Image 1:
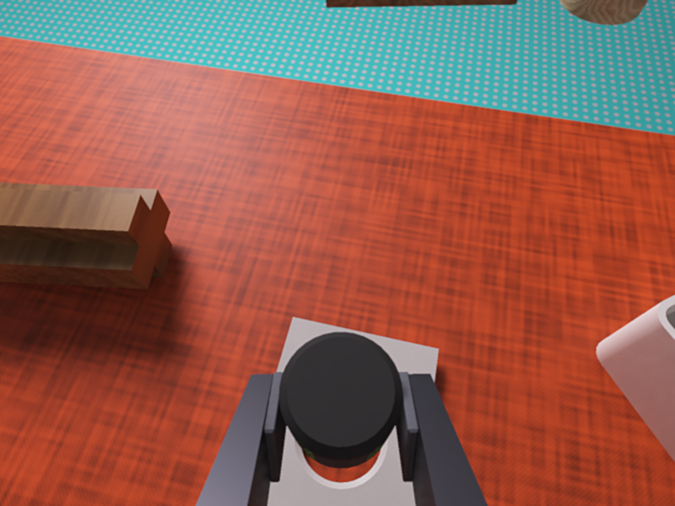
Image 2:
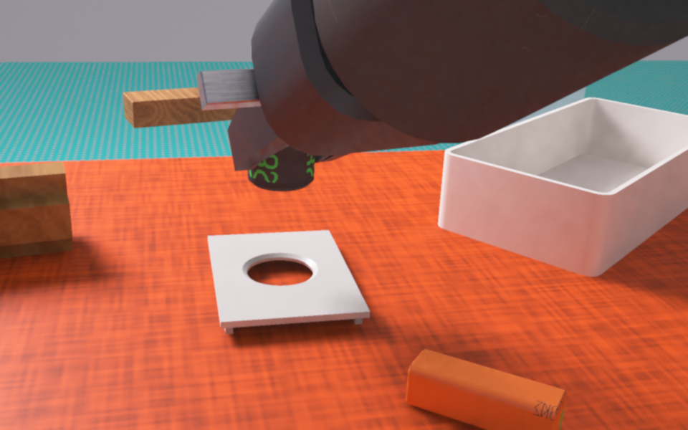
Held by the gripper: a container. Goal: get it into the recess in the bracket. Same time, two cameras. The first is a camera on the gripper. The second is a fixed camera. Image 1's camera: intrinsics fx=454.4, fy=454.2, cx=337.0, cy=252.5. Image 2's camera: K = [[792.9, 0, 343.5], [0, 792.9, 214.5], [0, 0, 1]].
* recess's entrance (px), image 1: x=341, y=436
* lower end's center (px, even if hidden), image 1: x=341, y=413
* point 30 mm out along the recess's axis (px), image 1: x=341, y=422
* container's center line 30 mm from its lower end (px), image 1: x=340, y=388
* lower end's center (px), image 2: x=280, y=181
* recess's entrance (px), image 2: x=280, y=268
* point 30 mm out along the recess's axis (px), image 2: x=281, y=205
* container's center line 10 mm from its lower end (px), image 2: x=281, y=159
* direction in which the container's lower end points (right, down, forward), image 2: [-0.04, 0.93, 0.37]
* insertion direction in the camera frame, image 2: [-0.04, 0.93, 0.37]
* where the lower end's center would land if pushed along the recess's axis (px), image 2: x=279, y=268
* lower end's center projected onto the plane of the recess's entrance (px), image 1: x=341, y=435

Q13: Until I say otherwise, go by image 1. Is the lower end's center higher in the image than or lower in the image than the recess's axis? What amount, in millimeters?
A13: higher, 0.5 mm
